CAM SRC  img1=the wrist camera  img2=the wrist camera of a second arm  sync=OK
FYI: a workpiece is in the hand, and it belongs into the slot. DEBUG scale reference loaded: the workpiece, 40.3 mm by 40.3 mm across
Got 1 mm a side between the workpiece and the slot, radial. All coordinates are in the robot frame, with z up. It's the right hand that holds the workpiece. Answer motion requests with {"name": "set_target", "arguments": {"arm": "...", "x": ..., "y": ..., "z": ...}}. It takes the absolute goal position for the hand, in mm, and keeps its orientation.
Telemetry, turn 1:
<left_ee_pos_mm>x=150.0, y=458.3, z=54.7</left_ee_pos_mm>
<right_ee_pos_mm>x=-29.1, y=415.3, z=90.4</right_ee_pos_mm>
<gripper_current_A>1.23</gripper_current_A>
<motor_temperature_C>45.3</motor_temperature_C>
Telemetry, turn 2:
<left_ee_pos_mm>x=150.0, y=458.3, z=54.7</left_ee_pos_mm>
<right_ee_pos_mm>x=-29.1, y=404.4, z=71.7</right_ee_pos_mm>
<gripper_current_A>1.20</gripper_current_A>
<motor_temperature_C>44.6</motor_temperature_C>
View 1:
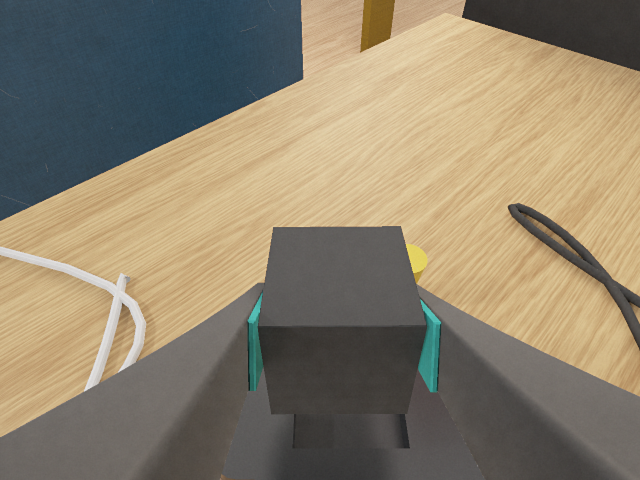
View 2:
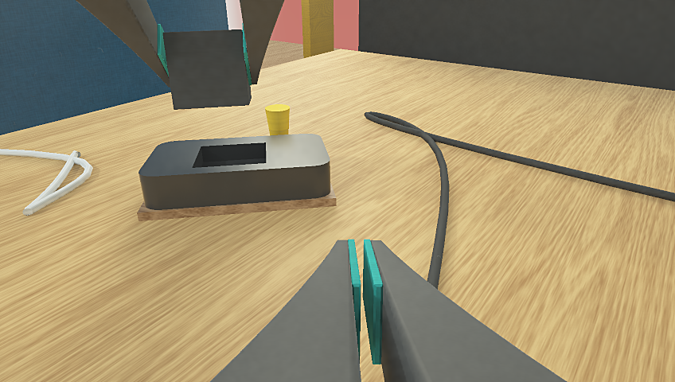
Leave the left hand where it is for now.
{"name": "set_target", "arguments": {"arm": "left", "x": 150.0, "y": 458.3, "z": 54.7}}

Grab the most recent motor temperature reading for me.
44.6 C
